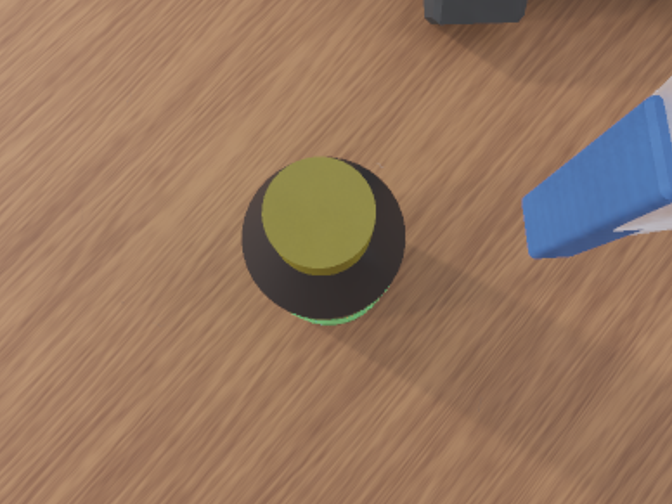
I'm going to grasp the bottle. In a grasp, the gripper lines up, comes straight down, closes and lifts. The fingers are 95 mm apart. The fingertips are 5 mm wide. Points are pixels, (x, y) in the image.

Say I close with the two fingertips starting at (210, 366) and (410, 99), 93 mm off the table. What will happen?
It's held firmly, and lifts cleanly.
